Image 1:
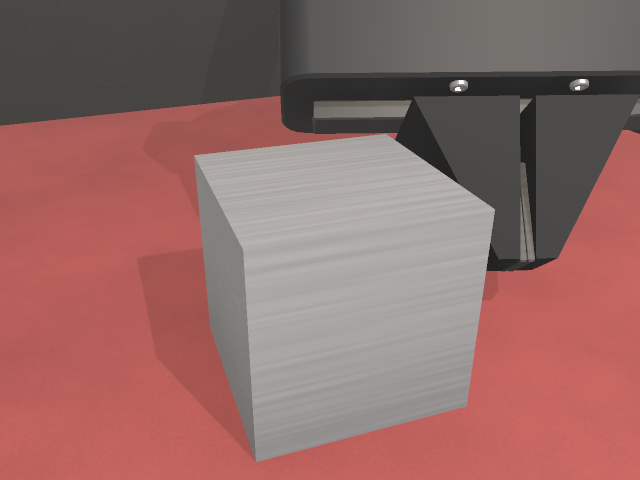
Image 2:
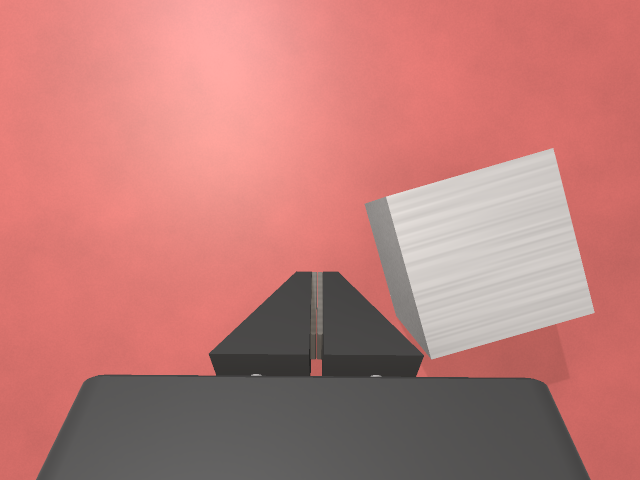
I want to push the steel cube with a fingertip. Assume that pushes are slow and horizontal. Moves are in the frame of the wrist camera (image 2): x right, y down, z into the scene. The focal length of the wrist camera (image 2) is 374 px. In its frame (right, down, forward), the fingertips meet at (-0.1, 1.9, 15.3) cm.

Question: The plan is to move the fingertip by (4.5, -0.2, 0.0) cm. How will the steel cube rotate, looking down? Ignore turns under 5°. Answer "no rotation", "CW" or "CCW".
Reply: CCW

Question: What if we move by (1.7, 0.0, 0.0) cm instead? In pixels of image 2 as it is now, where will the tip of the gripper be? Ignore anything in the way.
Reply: (358, 285)

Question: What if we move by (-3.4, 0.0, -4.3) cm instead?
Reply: (201, 303)

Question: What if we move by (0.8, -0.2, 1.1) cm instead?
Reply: (336, 278)
